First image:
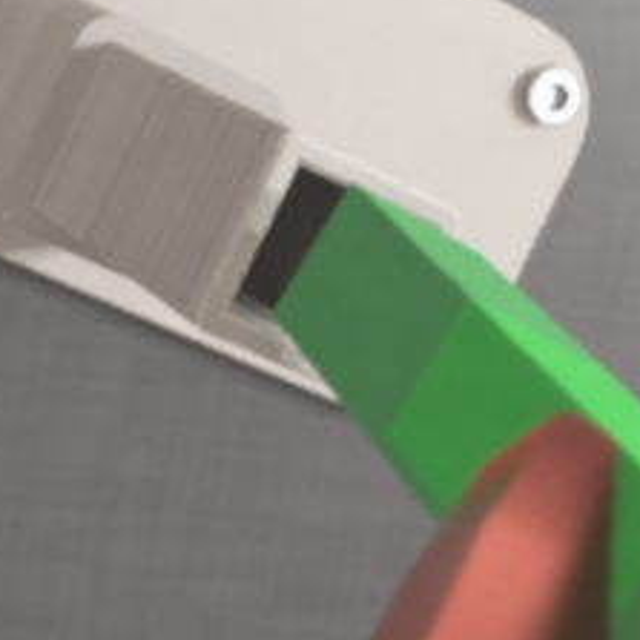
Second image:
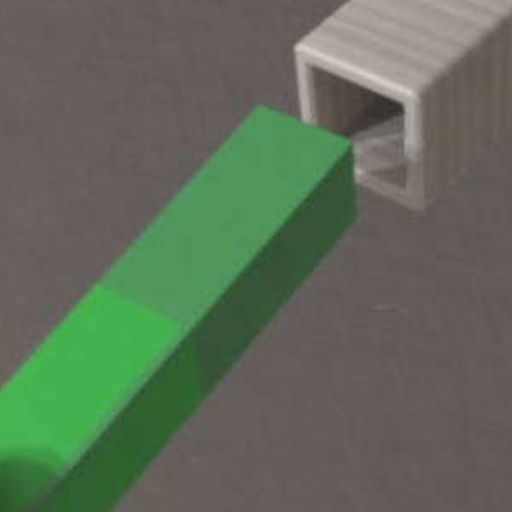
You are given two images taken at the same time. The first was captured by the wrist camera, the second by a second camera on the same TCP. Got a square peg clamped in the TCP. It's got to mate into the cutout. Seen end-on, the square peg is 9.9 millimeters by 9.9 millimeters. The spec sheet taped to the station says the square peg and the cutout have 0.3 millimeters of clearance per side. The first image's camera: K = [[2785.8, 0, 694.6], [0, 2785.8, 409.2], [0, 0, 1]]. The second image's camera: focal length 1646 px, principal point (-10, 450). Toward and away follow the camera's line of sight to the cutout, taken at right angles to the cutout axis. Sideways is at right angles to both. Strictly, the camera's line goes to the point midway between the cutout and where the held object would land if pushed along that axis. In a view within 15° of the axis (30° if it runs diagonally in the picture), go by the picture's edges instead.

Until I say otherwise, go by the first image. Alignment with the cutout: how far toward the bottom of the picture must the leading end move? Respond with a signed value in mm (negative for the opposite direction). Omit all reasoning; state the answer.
+0.8

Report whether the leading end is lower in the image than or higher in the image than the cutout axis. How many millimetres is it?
higher, 0.8 mm
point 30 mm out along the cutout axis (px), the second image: (133, 326)
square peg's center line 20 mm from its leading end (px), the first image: (468, 382)
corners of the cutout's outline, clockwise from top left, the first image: (300, 164), (435, 229), (365, 373), (228, 312)
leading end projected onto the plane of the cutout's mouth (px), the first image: (343, 262)
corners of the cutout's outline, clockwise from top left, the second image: (308, 65), (401, 105), (405, 194), (316, 152)
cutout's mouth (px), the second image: (357, 130)
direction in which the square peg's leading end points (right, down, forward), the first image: [-0.37, -0.33, 0.87]
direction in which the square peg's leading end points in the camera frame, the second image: [0.63, -0.70, 0.34]
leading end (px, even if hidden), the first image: (373, 280)

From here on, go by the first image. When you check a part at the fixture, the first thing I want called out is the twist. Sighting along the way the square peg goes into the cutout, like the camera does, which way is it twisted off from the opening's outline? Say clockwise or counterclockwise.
clockwise

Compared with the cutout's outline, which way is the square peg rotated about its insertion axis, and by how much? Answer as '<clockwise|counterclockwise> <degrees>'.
clockwise 3.2
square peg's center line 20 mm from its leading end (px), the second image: (184, 304)
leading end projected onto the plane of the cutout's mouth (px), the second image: (350, 124)
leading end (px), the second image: (312, 157)

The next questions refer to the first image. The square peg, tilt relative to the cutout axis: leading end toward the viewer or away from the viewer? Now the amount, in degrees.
away, 2.0 degrees

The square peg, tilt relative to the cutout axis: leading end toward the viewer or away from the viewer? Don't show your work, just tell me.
away
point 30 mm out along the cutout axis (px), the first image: (520, 382)

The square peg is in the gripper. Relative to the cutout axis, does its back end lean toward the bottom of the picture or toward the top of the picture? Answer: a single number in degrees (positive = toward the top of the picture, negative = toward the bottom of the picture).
-6.5

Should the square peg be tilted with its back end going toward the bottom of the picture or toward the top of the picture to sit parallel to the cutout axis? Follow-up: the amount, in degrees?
up, 6.5 degrees
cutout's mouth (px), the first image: (333, 270)

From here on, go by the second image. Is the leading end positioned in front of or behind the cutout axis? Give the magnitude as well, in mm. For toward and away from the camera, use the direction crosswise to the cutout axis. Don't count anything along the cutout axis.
behind, 0.1 mm
